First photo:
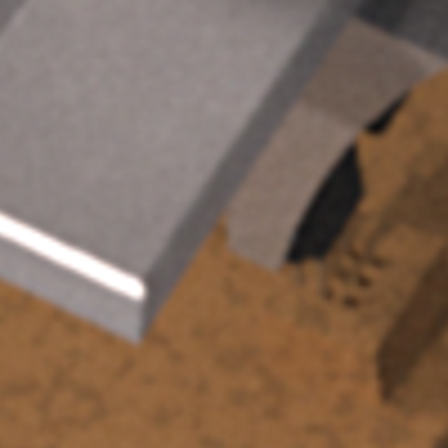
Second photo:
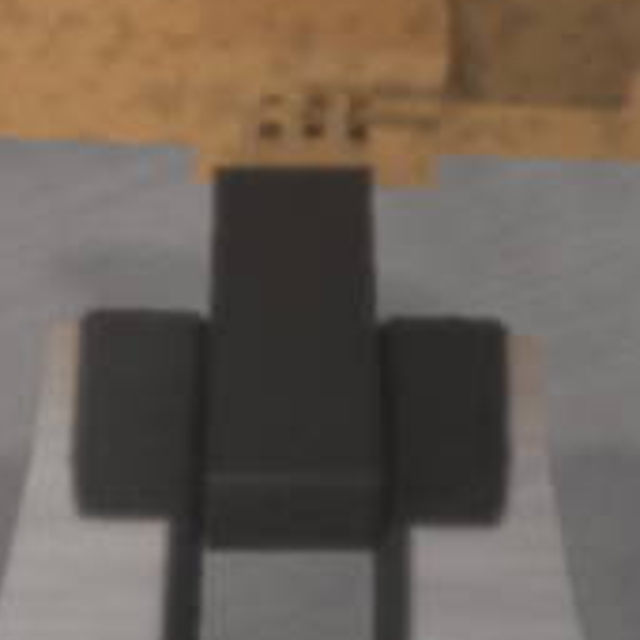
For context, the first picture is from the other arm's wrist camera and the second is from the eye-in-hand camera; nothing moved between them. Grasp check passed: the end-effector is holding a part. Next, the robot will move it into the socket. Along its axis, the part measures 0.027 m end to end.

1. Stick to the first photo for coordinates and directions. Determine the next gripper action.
Tilt the part's rear end 2.4° right and 2.6° to the near side, pivoting on its tip. Move the part 2.4 mm right. Then guide it straight in.
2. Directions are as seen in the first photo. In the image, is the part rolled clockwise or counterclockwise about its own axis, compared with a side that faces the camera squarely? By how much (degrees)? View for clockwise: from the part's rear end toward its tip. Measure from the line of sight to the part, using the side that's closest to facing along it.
Clockwise, 35.7°
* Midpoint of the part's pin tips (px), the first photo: (325, 267)
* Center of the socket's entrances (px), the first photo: (352, 275)
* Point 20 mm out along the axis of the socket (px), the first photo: (333, 128)
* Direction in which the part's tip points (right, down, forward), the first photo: [0.02, 0.59, 0.81]
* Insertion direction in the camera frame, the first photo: [-0.03, 0.56, 0.83]
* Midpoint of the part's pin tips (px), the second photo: (291, 122)
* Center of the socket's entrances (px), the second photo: (317, 119)
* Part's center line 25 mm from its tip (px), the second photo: (293, 477)
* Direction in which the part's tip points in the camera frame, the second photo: [-0.01, -0.67, 0.75]
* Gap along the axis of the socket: 2.0 mm
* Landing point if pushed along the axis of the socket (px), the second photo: (292, 96)
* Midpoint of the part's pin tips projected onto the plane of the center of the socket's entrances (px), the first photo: (327, 281)
